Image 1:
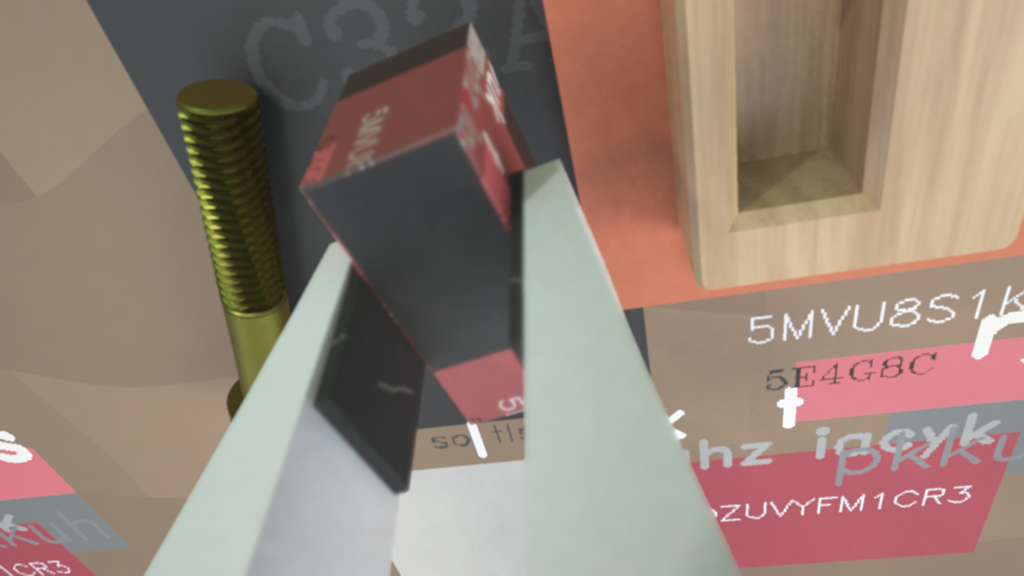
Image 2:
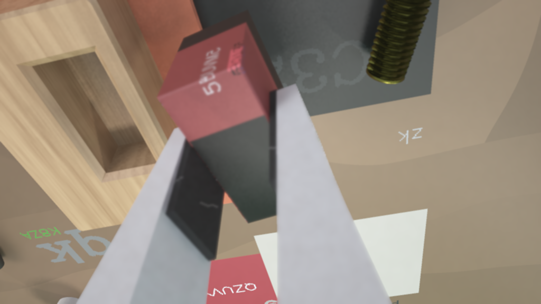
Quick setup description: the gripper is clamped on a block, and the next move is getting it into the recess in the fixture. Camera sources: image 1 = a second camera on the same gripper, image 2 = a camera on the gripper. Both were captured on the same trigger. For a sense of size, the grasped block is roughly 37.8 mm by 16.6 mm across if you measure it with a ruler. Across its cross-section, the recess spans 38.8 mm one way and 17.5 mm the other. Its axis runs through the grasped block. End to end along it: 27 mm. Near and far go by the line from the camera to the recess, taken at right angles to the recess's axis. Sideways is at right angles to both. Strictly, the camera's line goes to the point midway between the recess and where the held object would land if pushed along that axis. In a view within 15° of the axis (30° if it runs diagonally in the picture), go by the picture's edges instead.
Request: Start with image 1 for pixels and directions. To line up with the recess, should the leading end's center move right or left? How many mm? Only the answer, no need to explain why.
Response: 45 mm right

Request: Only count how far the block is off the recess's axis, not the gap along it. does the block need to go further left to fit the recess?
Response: no

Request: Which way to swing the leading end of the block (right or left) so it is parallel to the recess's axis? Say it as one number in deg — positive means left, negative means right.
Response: -2

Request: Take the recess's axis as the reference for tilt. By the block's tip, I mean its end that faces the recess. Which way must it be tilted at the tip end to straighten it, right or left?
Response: right

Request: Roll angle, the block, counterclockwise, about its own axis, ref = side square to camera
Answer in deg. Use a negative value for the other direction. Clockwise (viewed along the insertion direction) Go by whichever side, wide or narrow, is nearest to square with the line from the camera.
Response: 29

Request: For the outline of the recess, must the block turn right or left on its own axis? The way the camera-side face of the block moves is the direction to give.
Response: Right

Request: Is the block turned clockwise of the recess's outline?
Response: No.

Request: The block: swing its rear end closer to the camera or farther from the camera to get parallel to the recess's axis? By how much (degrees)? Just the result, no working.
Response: 1° closer

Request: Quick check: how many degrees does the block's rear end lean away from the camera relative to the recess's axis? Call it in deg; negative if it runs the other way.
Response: 1
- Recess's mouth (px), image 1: (809,85)
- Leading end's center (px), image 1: (474,172)
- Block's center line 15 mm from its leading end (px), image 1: (469,236)
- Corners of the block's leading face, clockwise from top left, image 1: (349,73), (470,20), (578,255), (478,288)
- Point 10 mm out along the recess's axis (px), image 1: (834,120)
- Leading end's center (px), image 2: (250,89)
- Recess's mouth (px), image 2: (99,123)
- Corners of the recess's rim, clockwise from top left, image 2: (28,69), (92,54), (156,167), (104,177)
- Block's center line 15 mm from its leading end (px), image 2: (247,123)
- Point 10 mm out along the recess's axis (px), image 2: (86,146)
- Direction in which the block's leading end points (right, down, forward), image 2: [0.00, -0.63, 0.77]
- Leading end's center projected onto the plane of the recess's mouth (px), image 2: (250,84)
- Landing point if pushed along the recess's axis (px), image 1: (476,161)

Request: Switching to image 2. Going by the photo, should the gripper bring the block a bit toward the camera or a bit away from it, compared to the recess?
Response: A bit away from the camera, 28 mm.

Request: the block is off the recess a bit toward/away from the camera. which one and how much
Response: toward, 28 mm
